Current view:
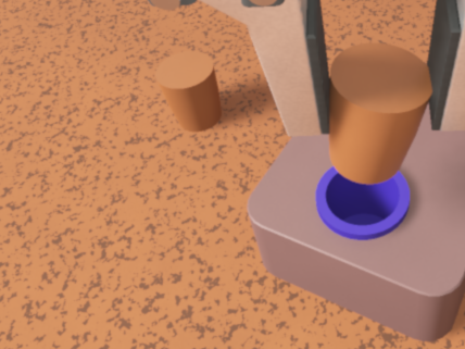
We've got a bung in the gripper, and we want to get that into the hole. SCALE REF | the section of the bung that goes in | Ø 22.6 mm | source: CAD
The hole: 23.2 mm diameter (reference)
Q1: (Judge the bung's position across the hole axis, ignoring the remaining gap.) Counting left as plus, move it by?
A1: 1 mm
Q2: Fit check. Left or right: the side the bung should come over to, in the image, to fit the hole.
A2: Left
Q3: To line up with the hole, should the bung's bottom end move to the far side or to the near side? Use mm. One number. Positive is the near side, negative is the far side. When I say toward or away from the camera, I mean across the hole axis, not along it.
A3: -8
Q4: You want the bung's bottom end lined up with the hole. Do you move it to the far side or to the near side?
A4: Far side
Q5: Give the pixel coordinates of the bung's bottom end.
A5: (365, 154)
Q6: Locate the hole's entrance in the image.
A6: (362, 193)
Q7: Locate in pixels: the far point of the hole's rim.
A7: (361, 164)
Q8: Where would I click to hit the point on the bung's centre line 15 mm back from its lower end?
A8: (373, 115)
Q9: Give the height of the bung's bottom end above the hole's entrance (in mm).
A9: 29
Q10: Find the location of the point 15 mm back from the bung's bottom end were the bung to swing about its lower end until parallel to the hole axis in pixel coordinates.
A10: (364, 115)
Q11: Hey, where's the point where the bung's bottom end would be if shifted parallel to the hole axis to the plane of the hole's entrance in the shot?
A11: (367, 215)
